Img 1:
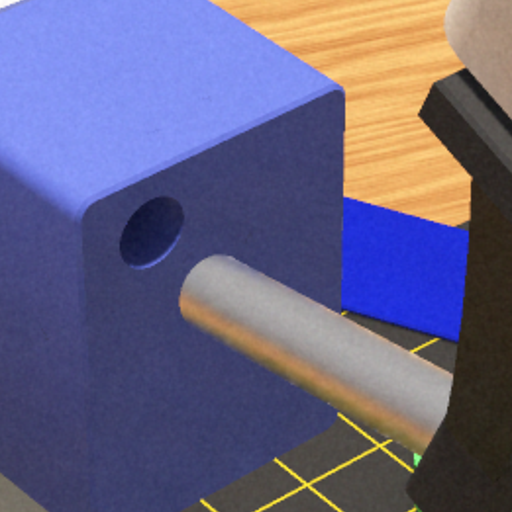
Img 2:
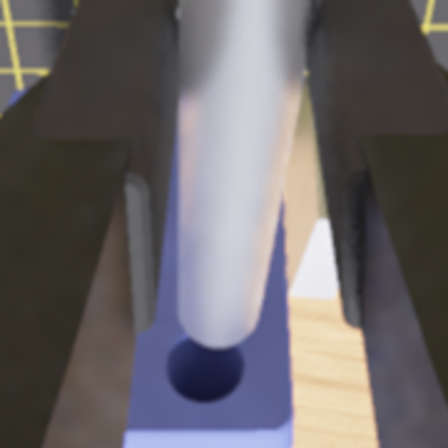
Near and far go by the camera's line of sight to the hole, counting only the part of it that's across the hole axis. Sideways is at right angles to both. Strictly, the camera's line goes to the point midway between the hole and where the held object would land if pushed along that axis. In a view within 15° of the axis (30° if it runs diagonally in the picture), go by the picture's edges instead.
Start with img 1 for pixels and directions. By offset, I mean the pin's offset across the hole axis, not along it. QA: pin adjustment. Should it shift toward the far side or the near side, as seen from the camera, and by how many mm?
Far side, 1.5 mm

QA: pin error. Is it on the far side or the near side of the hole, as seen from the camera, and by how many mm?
Near side, 1.5 mm

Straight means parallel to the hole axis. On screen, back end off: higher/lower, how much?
Higher, 5°

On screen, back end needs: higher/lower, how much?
Lower, 5°

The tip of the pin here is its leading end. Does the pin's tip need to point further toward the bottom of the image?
No

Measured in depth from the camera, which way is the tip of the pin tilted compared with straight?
Away from the camera

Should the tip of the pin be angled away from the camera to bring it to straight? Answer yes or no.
no

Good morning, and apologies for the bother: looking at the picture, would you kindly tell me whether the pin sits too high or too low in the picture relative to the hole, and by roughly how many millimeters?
Too low, by 2.0 mm

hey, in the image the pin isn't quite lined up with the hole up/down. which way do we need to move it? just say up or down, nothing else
up

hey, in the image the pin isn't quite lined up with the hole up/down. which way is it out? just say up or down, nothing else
down
